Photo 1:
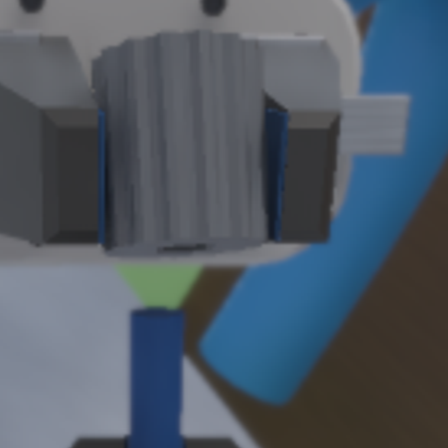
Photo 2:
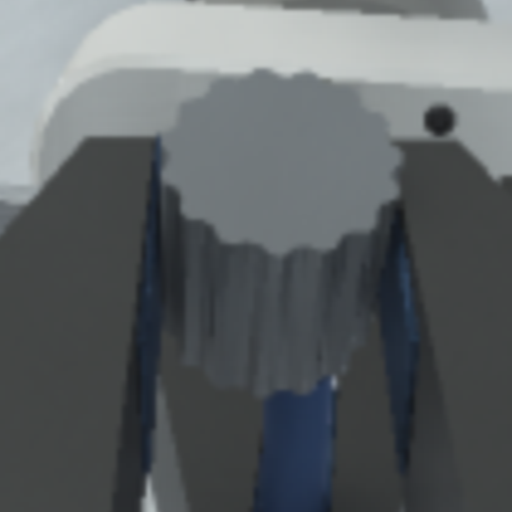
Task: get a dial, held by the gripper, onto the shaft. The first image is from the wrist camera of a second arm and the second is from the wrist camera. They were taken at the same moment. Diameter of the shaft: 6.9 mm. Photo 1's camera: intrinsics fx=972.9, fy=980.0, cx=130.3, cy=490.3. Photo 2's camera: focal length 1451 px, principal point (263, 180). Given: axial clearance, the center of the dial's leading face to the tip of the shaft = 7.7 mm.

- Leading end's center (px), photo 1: (185, 248)
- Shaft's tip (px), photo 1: (156, 312)
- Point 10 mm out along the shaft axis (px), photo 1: (157, 229)
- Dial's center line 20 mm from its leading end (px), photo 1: (177, 77)
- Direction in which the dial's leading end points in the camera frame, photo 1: [0.06, 0.99, 0.13]
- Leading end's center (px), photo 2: (265, 305)
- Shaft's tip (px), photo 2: (299, 362)
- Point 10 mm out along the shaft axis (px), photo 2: (303, 285)
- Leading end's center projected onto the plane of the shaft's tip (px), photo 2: (263, 363)
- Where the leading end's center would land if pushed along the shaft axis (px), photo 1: (184, 311)
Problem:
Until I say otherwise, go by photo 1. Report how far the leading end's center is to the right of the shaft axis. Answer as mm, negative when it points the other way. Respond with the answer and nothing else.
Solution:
3.5
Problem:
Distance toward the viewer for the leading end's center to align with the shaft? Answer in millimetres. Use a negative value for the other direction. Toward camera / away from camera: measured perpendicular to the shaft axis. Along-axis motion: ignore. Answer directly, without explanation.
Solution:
0.7
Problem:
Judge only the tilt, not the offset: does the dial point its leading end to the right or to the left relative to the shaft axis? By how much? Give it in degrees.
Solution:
Right, 4 degrees
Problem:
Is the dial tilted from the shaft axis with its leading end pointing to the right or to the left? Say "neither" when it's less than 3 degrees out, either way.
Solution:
Right
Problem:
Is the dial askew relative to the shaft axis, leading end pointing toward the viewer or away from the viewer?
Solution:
Toward
